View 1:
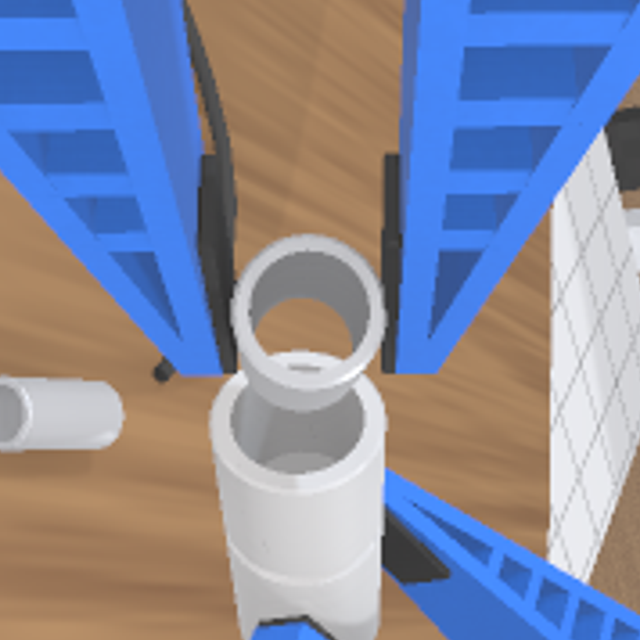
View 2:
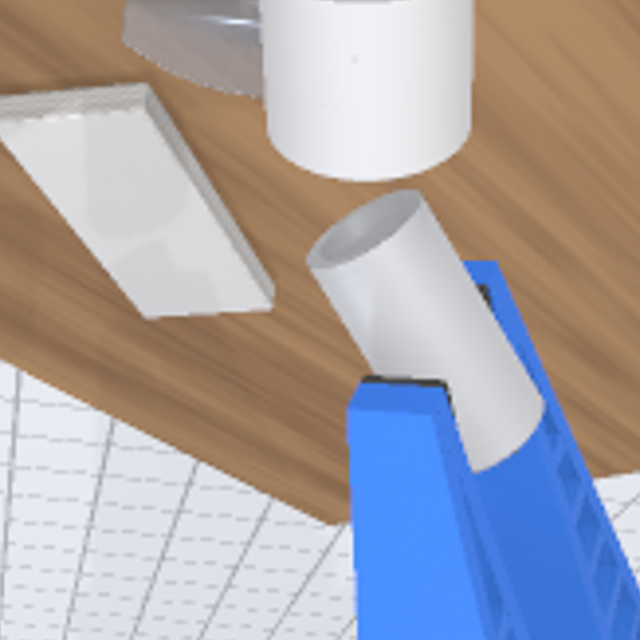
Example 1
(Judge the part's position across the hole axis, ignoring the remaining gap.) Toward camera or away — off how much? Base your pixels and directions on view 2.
1 mm toward the camera.
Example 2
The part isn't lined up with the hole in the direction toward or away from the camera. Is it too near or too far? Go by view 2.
Too near
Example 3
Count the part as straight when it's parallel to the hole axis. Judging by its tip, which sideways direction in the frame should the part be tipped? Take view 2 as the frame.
Right
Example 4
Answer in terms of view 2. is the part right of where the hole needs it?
no
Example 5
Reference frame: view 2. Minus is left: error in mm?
-1 mm
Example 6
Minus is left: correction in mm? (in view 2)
1 mm
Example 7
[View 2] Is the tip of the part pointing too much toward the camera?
No
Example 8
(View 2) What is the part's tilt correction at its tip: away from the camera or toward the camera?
The tip needs 16° toward the camera.
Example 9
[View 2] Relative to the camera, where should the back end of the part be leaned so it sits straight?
Away from the camera
